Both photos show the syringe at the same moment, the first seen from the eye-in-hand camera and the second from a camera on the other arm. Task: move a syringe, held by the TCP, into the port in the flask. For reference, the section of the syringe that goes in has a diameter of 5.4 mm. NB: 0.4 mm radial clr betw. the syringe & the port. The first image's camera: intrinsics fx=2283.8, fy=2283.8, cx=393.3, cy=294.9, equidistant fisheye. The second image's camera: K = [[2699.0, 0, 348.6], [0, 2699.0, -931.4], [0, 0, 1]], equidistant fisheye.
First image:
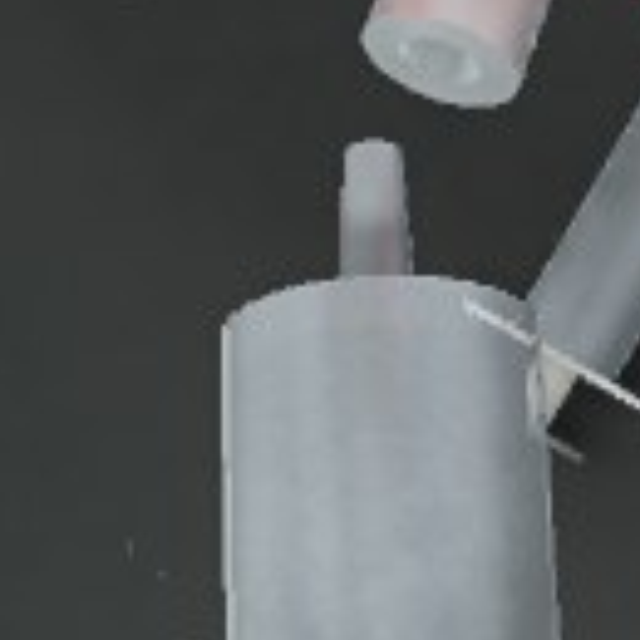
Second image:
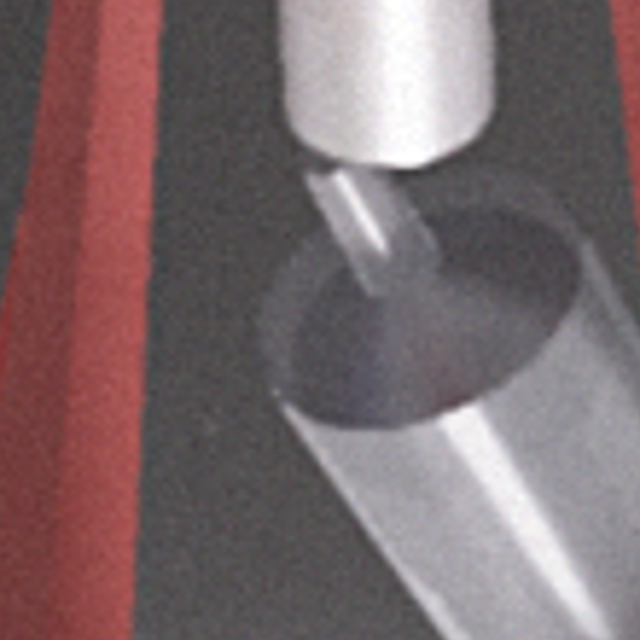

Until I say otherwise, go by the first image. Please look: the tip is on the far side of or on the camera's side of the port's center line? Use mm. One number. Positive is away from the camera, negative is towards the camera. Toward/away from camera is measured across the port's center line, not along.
5.0
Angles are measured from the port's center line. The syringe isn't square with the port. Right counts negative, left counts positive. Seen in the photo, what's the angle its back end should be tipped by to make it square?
21°
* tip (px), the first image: (372,153)
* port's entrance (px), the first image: (440,61)
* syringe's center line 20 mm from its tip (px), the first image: (383,405)
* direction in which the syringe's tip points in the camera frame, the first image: [-0.04, -0.93, 0.37]
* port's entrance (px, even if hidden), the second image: (388,102)
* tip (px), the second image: (331,151)
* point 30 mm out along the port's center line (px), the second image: (401,452)
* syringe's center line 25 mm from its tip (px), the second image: (476,387)
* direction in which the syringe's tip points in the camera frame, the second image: [-0.39, -0.86, -0.33]
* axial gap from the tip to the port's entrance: 6.7 mm
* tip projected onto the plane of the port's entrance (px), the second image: (327,66)
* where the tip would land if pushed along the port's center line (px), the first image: (401,78)
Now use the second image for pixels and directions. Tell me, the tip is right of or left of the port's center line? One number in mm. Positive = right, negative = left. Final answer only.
-3.6
